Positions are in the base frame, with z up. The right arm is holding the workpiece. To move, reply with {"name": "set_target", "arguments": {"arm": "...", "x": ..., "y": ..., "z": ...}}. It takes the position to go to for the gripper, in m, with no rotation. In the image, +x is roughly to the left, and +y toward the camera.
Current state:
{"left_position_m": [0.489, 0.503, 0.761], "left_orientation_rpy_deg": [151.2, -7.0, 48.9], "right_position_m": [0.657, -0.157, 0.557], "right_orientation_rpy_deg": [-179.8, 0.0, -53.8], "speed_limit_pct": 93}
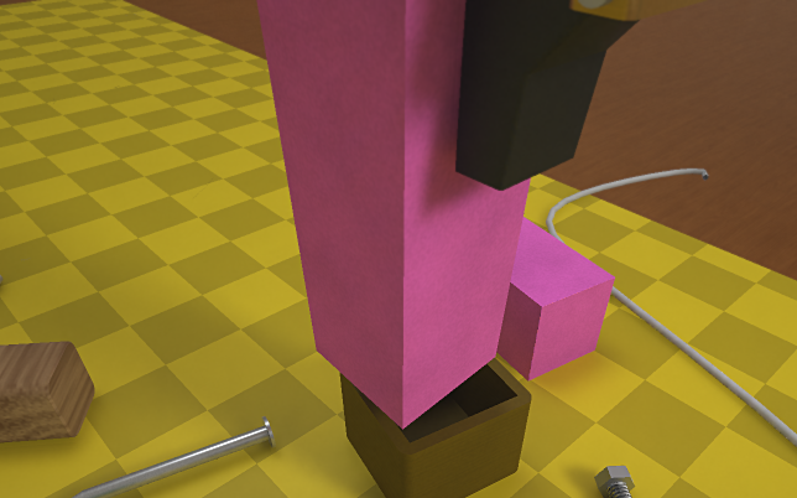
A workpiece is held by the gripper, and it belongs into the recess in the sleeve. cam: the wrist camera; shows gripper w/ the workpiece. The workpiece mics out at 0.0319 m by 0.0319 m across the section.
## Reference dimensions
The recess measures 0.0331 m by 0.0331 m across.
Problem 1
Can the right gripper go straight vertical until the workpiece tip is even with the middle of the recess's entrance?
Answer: {"name": "set_target", "arguments": {"arm": "right", "x": 0.657, "y": -0.157, "z": 0.544}}
